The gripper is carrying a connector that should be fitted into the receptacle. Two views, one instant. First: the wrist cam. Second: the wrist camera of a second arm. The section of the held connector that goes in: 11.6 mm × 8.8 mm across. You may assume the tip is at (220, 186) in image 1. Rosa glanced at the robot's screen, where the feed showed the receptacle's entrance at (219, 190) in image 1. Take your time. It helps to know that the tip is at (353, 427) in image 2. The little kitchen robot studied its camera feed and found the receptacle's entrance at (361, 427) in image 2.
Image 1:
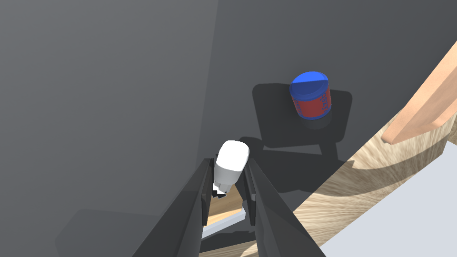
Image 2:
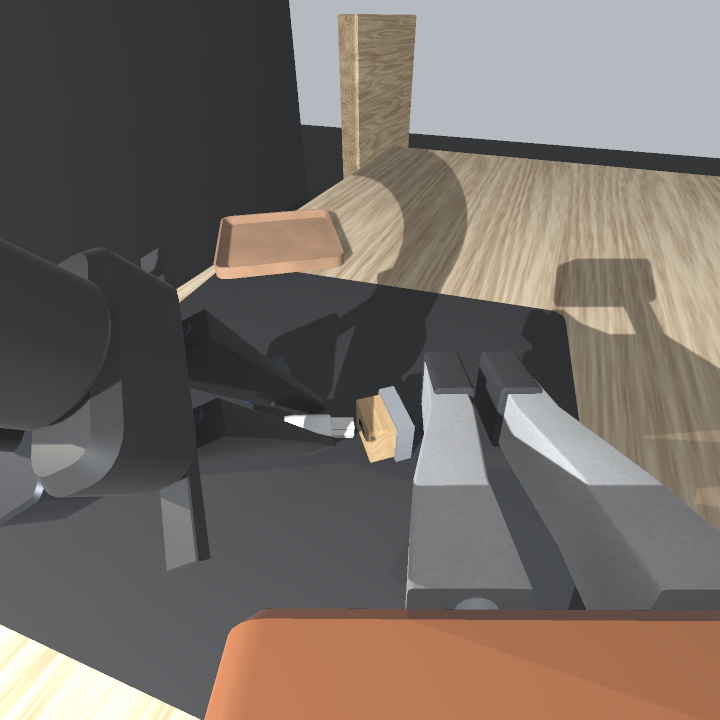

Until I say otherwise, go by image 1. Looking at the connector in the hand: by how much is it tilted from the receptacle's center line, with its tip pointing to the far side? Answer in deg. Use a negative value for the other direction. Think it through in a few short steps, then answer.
Tip at (220, 186)
30 mm back along its center line: (230, 162)
If it were straight, that would be at (220, 159)
The difference has a component of 3.3 px to the near side
At about 1.28 px/mm, that's 3.3 / 1.28 = 2.6 mm
Its back end leans asin(2.6 / 30) = 5° that way, so its tip points to the far side
Answer: 5

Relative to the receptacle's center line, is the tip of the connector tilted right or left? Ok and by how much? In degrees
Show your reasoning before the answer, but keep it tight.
Tip at (220, 186)
30 mm back along its center line: (230, 162)
If it were straight, that would be at (220, 159)
The difference has a component of 9.8 px right
At about 1.64 px/mm, that's 9.8 / 1.64 = 6.0 mm
Its back end leans asin(6.0 / 30) = 12° that way, so its tip points left
Answer: Left, 12°

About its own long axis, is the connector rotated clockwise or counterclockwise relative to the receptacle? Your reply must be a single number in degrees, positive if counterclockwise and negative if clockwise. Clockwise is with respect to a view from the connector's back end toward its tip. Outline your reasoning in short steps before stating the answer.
Across its tip, its midline runs from (212, 185) to (228, 187)
Matched to the receptacle, that would run from (213, 188) to (228, 184)
So it's rolled about 24° clockwise
Answer: -24
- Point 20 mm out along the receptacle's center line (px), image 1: (219, 173)
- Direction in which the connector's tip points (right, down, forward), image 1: [-0.22, 0.70, 0.68]
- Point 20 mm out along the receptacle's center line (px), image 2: (331, 434)
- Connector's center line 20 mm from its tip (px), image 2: (322, 428)
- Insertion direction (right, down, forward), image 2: [0.96, -0.19, 0.21]
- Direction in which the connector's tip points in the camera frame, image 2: [0.98, 0.02, 0.19]
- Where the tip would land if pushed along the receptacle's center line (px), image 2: (361, 425)
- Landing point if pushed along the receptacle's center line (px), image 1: (220, 190)

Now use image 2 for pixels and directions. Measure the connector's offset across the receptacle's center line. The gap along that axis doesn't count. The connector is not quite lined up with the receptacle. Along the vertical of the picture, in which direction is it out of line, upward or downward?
Upward

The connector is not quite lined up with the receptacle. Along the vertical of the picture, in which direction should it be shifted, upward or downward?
Downward
